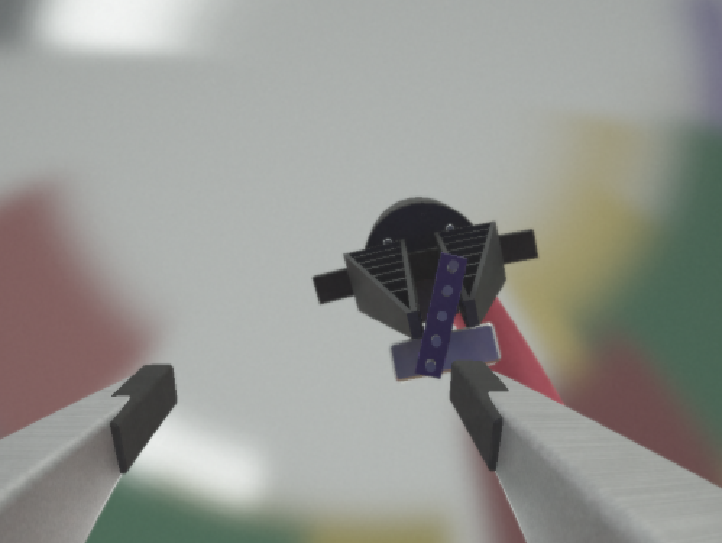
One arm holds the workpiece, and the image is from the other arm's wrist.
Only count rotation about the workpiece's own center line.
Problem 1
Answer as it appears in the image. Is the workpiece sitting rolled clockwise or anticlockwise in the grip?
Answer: Clockwise
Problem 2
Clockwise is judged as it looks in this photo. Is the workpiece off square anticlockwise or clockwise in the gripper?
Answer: Clockwise
